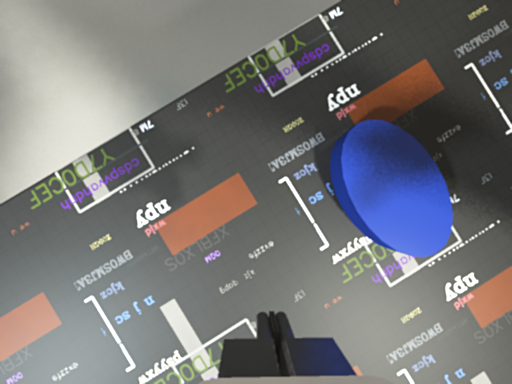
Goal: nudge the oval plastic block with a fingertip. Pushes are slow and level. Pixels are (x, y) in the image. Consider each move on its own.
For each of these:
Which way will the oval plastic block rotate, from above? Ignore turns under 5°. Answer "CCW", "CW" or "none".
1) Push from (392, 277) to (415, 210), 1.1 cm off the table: CCW
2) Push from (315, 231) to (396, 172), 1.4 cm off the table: CW
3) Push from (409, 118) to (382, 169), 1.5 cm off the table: CCW
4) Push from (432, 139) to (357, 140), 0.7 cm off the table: CCW
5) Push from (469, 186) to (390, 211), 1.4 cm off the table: CW
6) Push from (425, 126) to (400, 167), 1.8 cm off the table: none
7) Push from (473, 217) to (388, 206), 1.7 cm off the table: CW
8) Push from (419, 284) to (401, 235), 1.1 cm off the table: none
